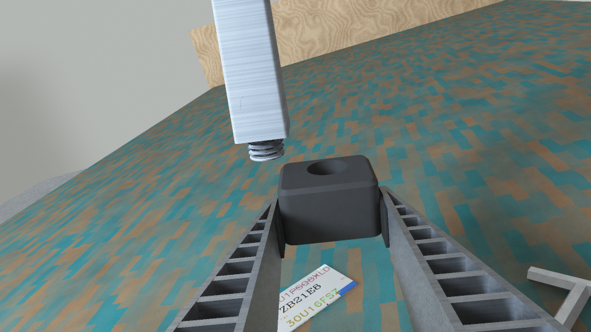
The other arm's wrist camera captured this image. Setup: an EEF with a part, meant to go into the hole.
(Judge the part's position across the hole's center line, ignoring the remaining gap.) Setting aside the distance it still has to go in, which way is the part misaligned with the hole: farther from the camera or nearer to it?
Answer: Farther
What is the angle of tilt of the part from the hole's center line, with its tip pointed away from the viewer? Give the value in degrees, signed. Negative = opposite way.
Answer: 0.0
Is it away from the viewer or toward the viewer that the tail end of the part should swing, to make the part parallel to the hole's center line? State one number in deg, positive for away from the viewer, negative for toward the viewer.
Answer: 0.0
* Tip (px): [267, 155]
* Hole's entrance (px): [327, 167]
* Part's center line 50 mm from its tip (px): [248, 38]
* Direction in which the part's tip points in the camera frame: [0.13, 0.93, 0.35]
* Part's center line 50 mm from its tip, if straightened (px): [248, 38]
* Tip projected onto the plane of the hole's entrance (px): [268, 161]
